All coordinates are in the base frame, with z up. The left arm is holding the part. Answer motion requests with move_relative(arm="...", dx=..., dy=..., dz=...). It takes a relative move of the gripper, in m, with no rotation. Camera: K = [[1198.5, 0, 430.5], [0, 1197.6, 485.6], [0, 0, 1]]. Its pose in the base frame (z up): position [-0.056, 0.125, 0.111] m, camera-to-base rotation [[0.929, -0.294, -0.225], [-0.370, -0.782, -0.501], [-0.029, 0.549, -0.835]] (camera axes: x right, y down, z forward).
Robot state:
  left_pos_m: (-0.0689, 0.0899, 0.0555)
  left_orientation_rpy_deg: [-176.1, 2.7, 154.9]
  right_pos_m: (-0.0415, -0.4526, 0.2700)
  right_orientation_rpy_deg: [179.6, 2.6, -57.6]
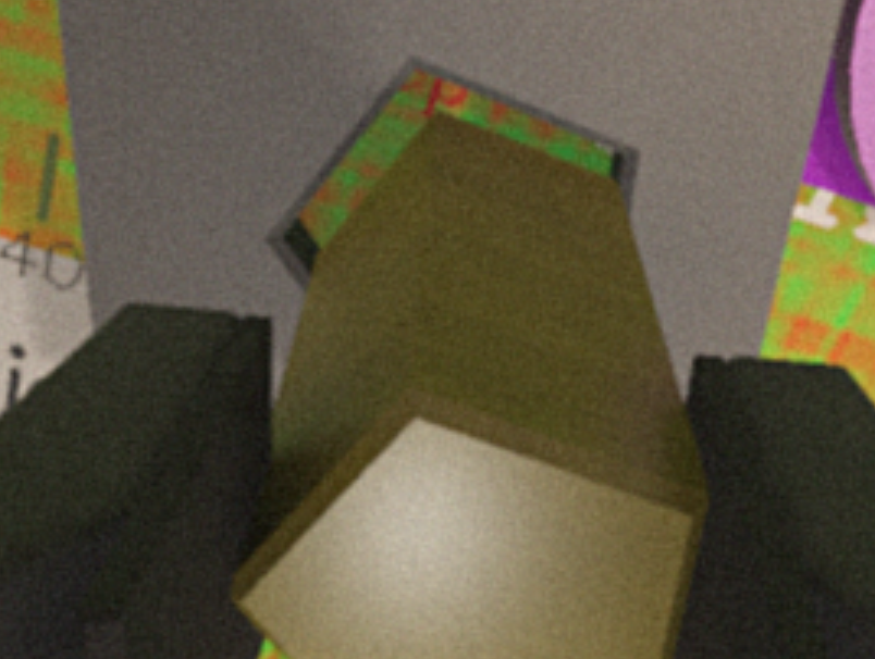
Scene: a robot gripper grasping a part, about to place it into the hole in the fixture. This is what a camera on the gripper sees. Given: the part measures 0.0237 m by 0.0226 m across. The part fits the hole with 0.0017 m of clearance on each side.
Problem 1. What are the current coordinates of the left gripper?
(-0.0689, 0.0899, 0.0555)
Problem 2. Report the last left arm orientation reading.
[-176.1, 2.7, 154.9]
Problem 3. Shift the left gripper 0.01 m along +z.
move_relative(arm="left", dx=0.0000, dy=0.0000, dz=0.0100)
